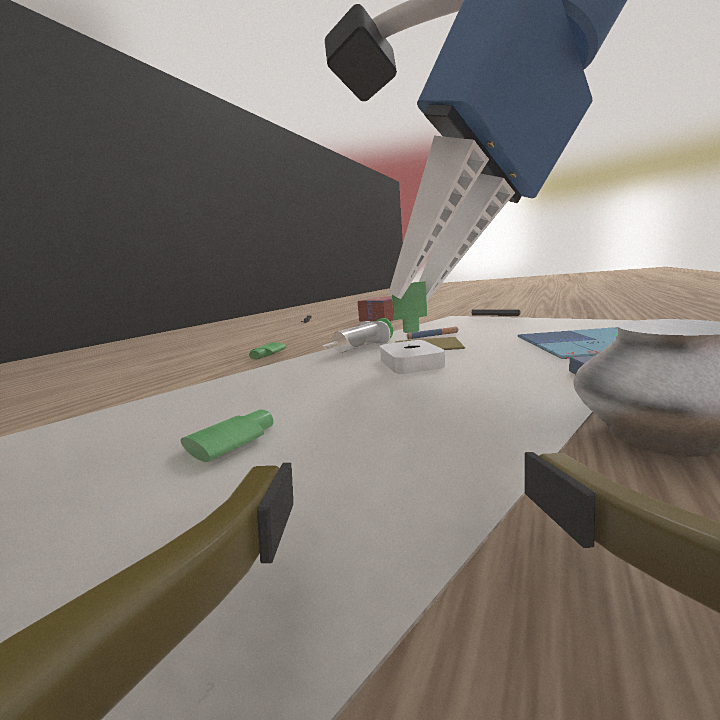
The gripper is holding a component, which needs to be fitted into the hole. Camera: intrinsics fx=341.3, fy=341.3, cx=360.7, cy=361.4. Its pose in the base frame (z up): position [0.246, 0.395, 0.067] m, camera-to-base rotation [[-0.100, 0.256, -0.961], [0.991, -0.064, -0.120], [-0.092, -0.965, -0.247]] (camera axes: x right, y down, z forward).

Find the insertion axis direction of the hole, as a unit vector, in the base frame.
[0.00, 0.00, -1.00]
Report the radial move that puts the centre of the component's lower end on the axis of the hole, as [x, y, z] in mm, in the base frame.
[-0.1, 0.0, 0.0]
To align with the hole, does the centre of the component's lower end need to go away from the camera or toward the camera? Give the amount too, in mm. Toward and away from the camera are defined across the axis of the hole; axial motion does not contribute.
Unclear from this view: somewhere between 8 mm toward and 7 mm away. I'd look again from closer, or from another side.
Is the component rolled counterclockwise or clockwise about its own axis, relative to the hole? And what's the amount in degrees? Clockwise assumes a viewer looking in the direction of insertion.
Can't tell exactly from this view: probably between 17° clockwise and 11° counterclockwise. I'd look again from closer, or from another side.
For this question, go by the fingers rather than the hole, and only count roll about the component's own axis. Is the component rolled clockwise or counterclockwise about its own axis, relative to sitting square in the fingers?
clockwise
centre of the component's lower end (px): (411, 331)
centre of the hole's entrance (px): (412, 346)
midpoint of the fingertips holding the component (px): (405, 300)
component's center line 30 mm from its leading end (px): (408, 290)
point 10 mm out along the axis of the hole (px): (411, 333)
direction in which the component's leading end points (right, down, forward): [0.09, 0.96, 0.25]
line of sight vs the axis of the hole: 78°
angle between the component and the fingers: 32°
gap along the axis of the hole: 12 mm
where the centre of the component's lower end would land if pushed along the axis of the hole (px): (412, 346)
